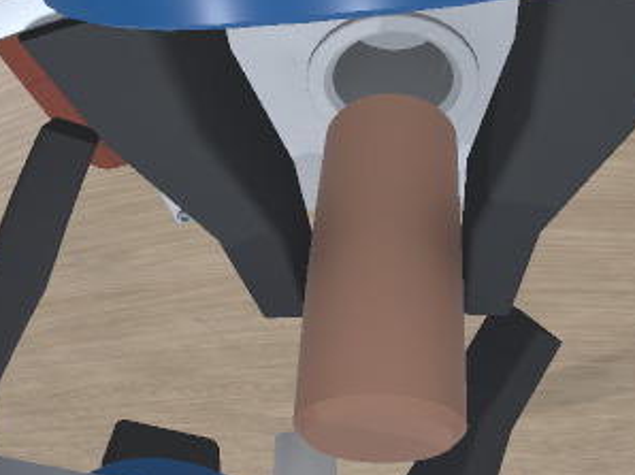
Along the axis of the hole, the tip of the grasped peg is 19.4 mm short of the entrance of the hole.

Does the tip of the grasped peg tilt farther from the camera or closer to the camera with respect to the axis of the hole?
Farther
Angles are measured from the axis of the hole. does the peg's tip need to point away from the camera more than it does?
no
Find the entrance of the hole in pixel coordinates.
x=392, y=84
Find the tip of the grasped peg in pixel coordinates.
x=391, y=137
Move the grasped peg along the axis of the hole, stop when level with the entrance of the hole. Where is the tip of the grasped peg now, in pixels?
x=392, y=83
